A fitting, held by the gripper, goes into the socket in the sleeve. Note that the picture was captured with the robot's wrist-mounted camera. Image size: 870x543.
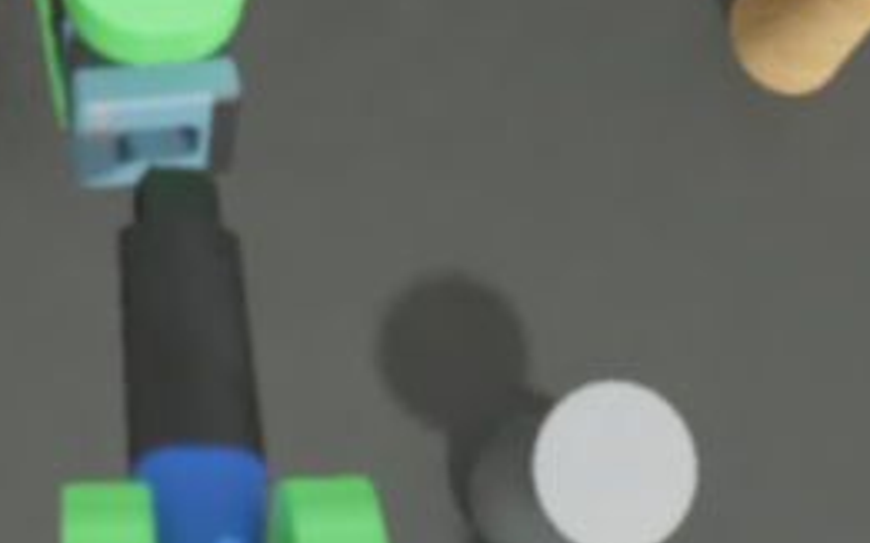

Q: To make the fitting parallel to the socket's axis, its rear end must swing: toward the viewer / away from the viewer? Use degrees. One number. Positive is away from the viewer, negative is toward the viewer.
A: 11.8
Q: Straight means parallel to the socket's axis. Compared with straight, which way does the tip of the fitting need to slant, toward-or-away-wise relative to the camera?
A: Toward the camera
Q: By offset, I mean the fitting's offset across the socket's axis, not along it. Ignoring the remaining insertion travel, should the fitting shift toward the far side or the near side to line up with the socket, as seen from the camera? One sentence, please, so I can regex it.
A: It should shift toward the far side.
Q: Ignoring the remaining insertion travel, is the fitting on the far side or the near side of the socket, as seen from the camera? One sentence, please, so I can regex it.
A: It is on the near side.
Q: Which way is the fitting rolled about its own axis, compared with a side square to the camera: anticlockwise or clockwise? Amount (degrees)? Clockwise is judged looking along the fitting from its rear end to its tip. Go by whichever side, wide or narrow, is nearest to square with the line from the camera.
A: Clockwise, 11.5°
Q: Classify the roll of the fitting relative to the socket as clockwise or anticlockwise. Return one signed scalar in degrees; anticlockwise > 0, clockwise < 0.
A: -5.7
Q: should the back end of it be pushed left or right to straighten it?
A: right
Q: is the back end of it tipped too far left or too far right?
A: left
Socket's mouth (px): (158, 144)
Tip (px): (173, 177)
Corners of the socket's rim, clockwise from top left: (115, 131), (202, 123), (198, 156), (114, 164)
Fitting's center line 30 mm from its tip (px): (201, 516)
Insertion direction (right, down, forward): [-0.14, -0.72, 0.68]
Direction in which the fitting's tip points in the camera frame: [-0.02, -0.58, 0.81]
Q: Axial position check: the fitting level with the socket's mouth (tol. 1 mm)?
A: No
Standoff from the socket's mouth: 6.5 mm
